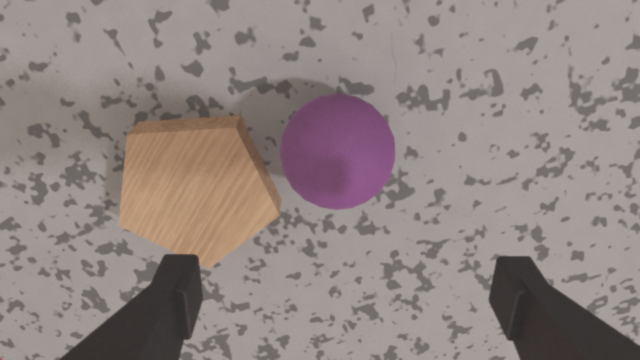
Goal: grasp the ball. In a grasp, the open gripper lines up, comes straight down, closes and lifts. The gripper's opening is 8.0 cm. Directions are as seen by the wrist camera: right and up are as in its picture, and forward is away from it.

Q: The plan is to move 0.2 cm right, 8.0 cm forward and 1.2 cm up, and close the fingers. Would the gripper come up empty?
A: Yes

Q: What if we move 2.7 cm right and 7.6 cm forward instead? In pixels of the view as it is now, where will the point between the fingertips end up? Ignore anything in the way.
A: (400, 243)

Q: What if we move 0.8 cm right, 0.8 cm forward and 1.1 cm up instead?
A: (374, 236)

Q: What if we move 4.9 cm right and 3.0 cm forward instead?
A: (489, 261)

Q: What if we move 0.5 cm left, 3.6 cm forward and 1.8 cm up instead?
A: (327, 206)
